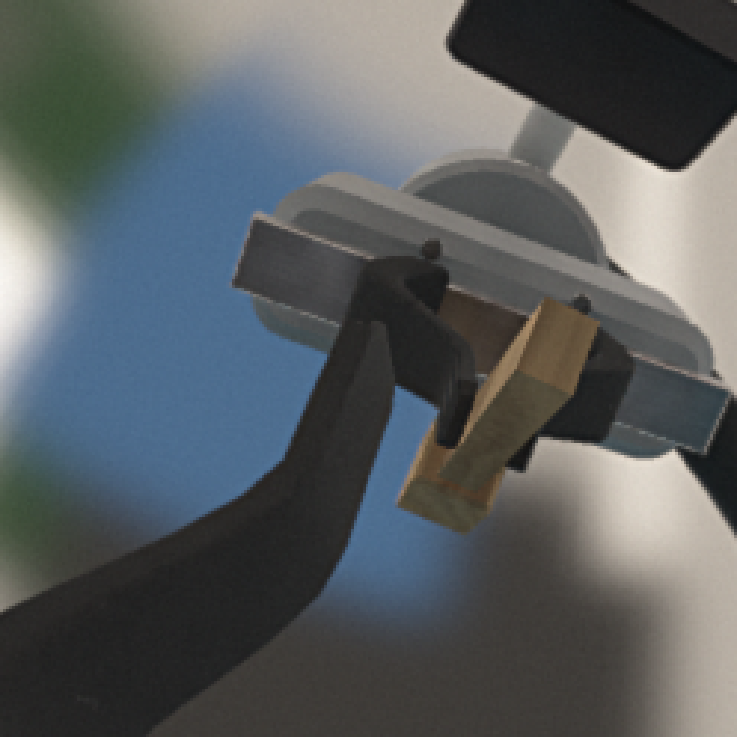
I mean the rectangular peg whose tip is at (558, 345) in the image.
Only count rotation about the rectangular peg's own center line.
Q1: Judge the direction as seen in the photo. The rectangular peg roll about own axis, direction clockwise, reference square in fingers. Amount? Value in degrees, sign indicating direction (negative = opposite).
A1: 5.4

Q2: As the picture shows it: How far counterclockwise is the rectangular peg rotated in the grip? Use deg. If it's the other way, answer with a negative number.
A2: -5.4

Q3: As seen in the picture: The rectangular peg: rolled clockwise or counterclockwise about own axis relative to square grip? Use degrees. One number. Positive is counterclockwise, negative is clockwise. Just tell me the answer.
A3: -5.4

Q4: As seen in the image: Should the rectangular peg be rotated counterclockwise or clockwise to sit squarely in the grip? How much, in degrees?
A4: 5.4° counterclockwise
